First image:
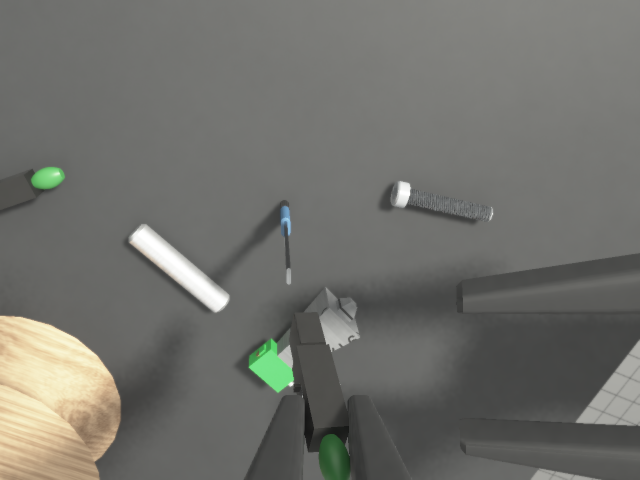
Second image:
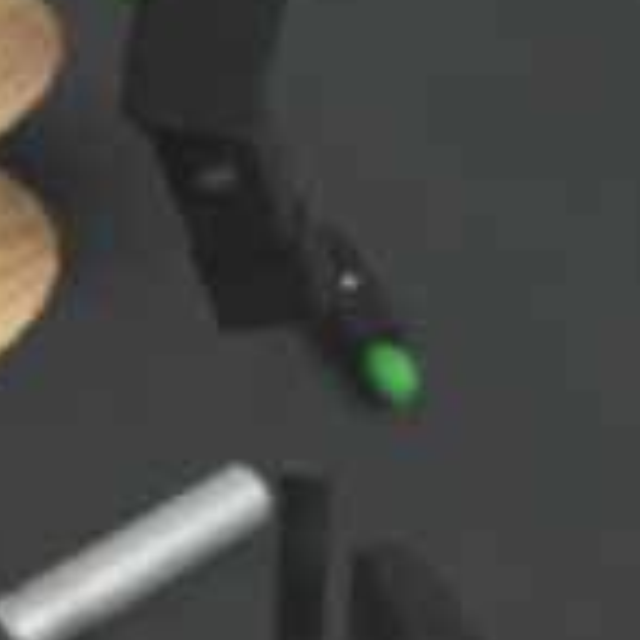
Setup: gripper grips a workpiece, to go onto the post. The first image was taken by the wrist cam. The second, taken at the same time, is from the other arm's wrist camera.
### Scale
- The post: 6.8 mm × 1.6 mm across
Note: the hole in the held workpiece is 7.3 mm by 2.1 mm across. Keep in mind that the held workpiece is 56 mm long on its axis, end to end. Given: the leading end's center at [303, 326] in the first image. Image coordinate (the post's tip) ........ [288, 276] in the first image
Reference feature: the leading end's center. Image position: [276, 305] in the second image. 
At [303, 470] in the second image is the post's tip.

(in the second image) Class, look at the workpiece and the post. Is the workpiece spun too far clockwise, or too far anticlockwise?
clockwise
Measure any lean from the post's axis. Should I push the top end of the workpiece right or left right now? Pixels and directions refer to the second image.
Right
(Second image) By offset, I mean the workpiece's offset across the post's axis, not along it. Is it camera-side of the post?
Yes.
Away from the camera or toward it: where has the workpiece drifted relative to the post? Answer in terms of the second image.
Toward it
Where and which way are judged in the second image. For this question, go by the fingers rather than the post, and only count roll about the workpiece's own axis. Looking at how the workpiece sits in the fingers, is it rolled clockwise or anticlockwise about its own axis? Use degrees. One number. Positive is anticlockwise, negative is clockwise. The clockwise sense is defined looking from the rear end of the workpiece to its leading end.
-9
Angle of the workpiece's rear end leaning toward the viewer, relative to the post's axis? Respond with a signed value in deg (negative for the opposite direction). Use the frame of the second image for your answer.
+7
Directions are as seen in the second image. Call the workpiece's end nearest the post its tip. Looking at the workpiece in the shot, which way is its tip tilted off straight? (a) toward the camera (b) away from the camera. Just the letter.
b
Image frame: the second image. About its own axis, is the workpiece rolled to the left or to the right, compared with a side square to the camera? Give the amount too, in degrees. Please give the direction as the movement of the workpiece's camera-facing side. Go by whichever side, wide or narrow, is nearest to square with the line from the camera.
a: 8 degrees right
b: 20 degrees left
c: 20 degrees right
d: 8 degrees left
b
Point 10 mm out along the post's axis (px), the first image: [289, 288]
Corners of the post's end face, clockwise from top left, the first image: [286, 268], [290, 268], [290, 284], [286, 284]
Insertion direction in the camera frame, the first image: [-0.08, -0.39, 0.92]
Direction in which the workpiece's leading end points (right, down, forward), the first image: [-0.19, -0.61, 0.77]
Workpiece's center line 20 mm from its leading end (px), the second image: [232, 180]
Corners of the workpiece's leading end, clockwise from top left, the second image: [228, 287], [333, 276], [327, 324], [220, 334]
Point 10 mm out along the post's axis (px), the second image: [305, 410]
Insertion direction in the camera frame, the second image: [0.04, 0.88, 0.48]
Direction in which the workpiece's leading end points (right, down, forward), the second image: [0.32, 0.79, 0.53]
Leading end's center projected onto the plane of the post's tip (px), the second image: [273, 489]
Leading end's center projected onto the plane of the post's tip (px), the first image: [299, 285]
